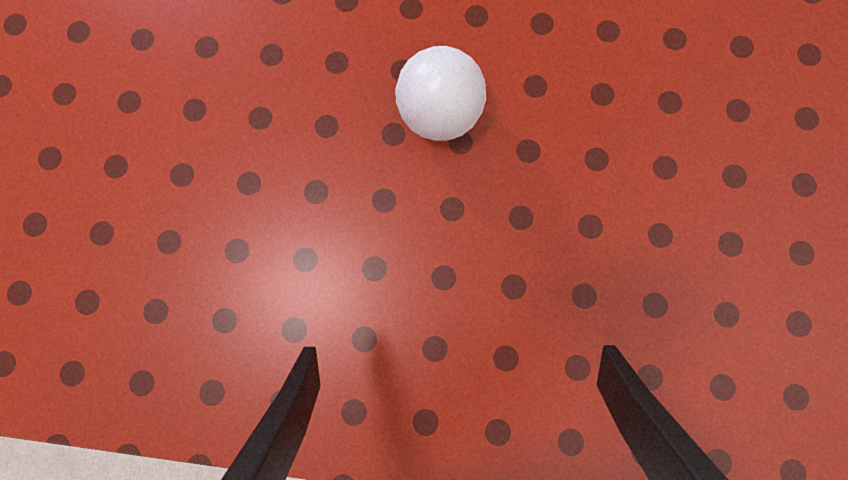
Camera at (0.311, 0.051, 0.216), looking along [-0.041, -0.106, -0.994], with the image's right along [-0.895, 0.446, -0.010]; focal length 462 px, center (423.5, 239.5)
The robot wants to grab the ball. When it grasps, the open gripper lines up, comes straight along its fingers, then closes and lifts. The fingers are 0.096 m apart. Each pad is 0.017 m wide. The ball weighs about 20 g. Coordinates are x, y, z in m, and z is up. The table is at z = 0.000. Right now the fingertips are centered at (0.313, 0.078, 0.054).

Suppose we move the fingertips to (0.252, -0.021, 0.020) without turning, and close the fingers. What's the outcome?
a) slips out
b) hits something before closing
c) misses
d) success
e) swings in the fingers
d

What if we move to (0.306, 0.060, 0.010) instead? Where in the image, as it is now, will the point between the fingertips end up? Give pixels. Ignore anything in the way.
(448, 307)

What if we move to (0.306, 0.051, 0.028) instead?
(439, 287)

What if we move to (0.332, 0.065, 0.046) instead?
(394, 355)

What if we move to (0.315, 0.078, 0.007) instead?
(448, 351)
